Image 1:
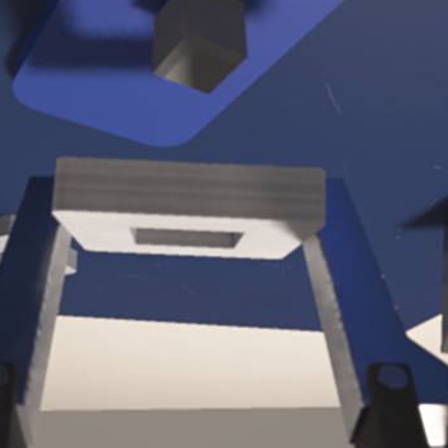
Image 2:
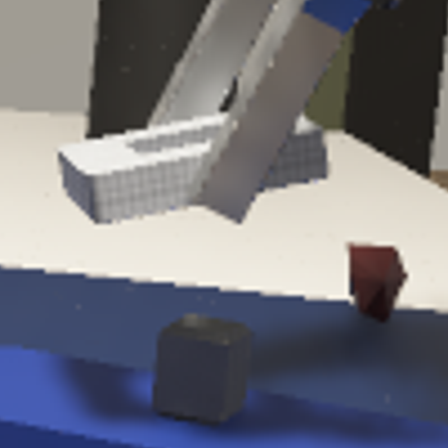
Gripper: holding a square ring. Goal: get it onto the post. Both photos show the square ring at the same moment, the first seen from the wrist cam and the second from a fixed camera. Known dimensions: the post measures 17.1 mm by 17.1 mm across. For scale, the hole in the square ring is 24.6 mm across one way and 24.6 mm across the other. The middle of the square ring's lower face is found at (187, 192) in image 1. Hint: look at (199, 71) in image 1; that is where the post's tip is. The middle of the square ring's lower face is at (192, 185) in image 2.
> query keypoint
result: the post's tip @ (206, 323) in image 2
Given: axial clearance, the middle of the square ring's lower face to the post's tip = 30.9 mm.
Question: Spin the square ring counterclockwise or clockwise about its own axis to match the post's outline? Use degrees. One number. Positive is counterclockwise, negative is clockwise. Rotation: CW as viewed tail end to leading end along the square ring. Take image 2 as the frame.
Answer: -30
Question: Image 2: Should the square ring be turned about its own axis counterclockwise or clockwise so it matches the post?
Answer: clockwise
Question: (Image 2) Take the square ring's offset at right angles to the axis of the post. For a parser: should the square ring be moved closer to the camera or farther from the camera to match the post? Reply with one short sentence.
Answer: It should be moved closer to the camera.
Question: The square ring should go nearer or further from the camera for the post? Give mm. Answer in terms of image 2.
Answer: Nearer, 2.0 mm.
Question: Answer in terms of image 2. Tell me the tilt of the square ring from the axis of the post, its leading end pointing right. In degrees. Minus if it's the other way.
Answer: 15
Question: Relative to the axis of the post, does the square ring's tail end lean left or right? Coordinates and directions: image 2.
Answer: left
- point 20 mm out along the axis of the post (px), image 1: (202, 139)
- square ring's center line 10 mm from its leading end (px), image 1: (186, 235)
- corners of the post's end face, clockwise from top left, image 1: (191, 47), (237, 65), (207, 94), (163, 77)
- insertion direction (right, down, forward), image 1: [-0.01, -0.89, 0.46]
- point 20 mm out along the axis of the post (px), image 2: (215, 237)
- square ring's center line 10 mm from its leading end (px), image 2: (185, 141)
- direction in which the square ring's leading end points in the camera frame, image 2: [0.17, 0.95, 0.26]
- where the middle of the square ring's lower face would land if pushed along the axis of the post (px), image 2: (179, 318)
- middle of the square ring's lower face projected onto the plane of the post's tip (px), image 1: (185, 86)
